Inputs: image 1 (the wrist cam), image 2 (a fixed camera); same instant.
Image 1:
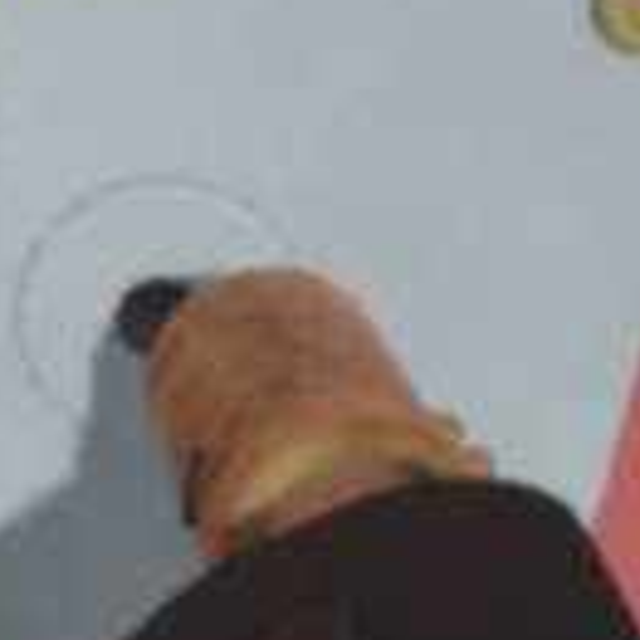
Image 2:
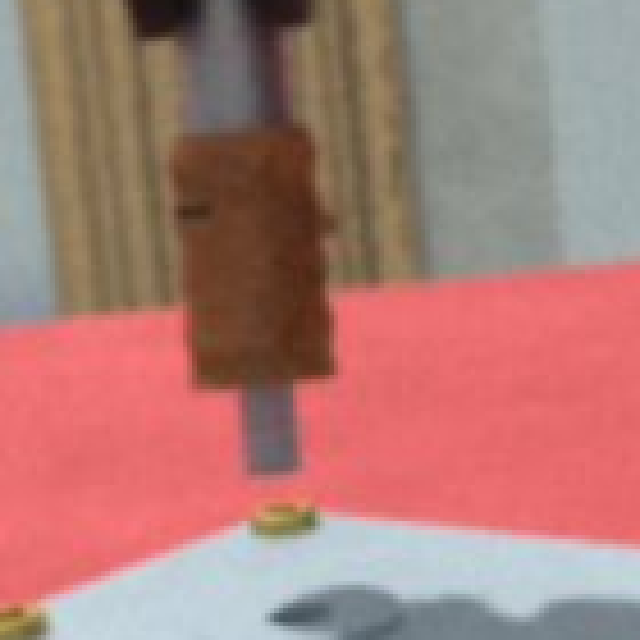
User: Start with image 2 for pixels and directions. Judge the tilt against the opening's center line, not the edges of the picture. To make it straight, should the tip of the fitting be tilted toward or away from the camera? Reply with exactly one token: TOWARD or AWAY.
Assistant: AWAY
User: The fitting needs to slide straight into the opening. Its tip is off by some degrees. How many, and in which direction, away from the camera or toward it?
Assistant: 8.5 degrees, toward the camera.
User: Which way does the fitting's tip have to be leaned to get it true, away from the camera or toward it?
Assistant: Away
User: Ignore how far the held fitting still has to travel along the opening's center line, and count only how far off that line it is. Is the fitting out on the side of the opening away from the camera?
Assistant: Yes
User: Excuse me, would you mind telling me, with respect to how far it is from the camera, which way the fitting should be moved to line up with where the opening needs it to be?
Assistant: Nearer the camera
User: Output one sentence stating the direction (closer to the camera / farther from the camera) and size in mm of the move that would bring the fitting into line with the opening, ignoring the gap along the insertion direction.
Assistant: Move it 6 mm closer to the camera.
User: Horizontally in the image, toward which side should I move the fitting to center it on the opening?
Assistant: The right.
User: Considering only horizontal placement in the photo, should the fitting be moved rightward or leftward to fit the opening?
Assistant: It should be moved rightward.
